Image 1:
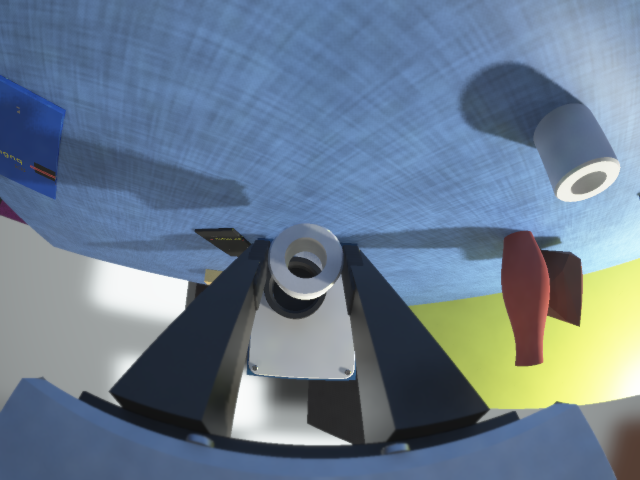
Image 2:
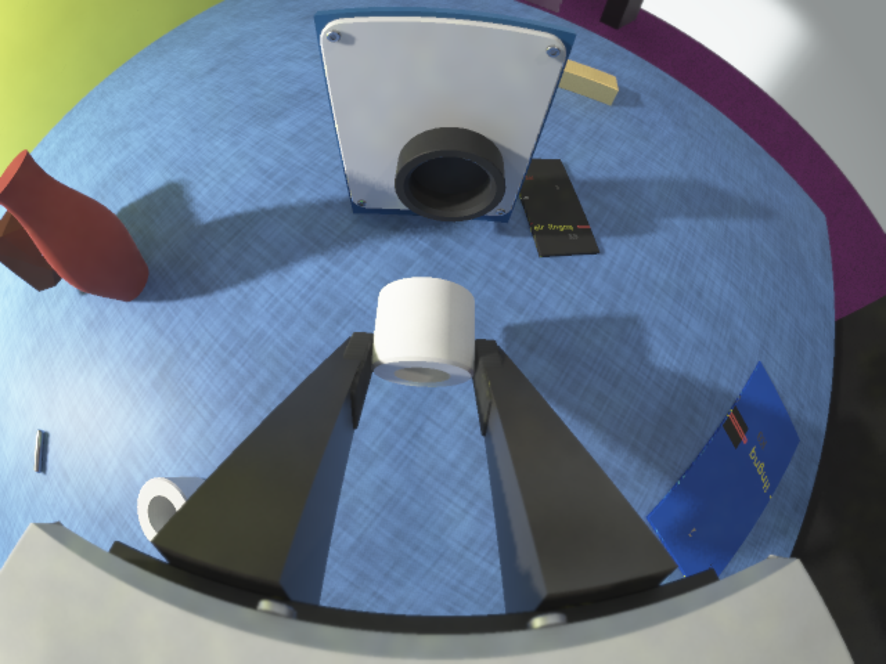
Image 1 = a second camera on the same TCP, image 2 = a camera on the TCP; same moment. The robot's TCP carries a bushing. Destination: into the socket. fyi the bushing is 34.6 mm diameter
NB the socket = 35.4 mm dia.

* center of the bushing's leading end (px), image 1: (305, 268)
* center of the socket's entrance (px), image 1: (295, 287)
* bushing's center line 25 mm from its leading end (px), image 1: (305, 258)
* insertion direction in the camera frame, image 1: [-0.07, 0.33, 0.94]
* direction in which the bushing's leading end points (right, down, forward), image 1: [-0.07, 0.28, 0.96]
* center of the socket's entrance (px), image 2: (449, 189)
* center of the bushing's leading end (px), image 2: (426, 301)
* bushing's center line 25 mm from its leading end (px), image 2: (422, 368)
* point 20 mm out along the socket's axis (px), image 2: (448, 227)
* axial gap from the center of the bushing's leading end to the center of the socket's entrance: 52 mm
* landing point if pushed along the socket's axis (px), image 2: (433, 192)
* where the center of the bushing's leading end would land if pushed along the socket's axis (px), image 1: (304, 284)
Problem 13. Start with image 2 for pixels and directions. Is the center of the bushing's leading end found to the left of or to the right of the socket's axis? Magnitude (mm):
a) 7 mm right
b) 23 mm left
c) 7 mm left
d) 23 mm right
c
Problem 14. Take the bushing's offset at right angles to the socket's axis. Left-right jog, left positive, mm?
-7 mm
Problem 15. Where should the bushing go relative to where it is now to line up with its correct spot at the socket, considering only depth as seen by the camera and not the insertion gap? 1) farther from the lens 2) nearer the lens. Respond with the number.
2
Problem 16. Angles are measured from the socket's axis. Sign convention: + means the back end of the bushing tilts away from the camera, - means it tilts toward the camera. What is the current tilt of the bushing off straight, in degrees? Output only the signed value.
-3.2
